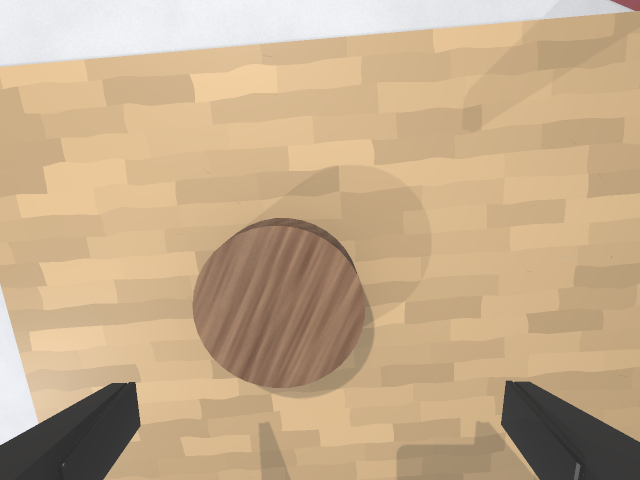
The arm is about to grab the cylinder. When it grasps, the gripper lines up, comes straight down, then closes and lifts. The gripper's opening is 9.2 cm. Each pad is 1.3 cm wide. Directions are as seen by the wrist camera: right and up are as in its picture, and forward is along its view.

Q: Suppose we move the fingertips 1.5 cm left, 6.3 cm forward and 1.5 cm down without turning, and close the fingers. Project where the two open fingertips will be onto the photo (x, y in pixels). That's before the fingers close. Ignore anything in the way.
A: [180, 369] and [392, 369]

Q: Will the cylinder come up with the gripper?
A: No
